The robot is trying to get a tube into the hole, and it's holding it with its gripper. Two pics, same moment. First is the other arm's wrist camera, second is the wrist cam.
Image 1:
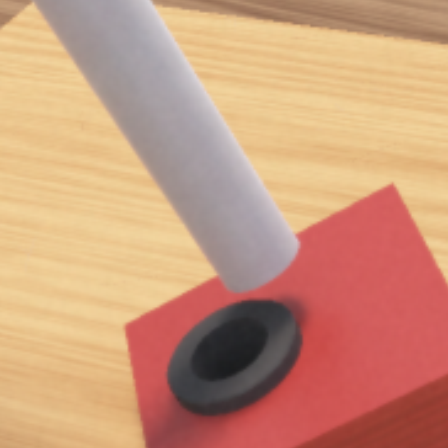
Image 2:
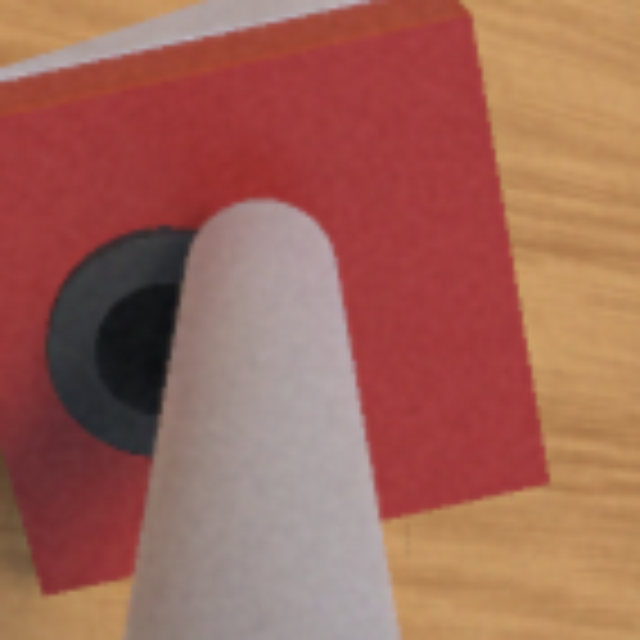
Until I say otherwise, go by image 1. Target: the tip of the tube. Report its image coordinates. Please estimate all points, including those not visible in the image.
(261,263)
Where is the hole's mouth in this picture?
(228,348)
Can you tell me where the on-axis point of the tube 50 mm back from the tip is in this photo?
(123,50)
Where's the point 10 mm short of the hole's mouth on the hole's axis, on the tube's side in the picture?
(206,313)
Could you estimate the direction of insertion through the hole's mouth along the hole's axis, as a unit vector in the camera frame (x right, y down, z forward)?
[0.48, 0.60, 0.64]
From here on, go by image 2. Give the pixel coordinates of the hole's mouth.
(166,350)
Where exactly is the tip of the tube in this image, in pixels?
(261,273)
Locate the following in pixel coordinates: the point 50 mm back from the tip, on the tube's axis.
(261,428)
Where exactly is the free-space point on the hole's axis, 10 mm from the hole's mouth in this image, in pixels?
(168,385)
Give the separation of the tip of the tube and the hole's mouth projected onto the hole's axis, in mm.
7.8 mm
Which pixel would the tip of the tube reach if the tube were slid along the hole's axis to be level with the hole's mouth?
(256,249)
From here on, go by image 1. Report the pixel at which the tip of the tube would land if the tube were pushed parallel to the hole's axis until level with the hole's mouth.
(277,291)
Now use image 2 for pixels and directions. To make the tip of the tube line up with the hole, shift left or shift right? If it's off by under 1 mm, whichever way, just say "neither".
Left
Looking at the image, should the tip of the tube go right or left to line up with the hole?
Left
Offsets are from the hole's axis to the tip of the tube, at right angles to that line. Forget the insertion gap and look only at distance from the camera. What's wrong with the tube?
Too close to the camera.
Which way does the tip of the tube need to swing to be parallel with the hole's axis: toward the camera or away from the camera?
Toward
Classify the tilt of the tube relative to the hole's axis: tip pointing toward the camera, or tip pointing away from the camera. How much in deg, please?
Away, 6 degrees
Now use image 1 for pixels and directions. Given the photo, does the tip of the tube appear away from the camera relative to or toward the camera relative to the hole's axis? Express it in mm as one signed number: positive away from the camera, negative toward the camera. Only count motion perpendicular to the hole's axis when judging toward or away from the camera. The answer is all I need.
8.2
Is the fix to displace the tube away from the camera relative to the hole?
No
